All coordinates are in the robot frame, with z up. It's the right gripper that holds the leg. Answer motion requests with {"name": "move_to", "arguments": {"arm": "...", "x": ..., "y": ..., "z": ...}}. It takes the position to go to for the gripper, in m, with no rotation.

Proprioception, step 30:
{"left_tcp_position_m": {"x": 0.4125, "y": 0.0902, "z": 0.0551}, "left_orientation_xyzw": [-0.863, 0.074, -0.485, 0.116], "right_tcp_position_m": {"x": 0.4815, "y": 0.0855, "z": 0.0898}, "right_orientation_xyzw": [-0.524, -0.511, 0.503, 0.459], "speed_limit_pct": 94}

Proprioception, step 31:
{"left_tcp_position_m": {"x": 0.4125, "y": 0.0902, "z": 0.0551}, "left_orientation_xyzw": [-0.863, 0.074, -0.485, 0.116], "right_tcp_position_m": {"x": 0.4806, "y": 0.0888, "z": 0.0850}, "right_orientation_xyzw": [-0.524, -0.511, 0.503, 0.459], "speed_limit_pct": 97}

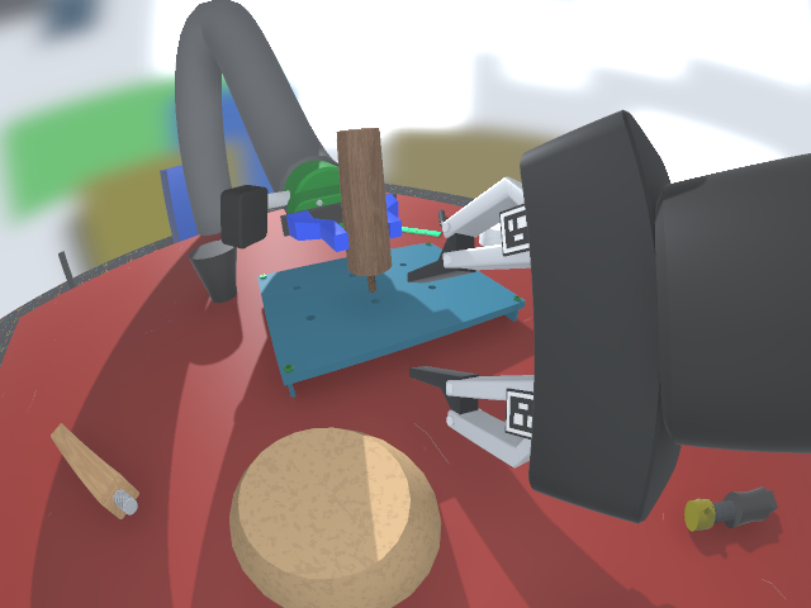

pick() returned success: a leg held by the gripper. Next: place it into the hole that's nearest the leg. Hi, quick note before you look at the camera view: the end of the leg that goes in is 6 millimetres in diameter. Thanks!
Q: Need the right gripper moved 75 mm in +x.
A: {"name": "move_to", "arguments": {"arm": "right", "x": 0.5556, "y": 0.0888, "z": 0.0850}}
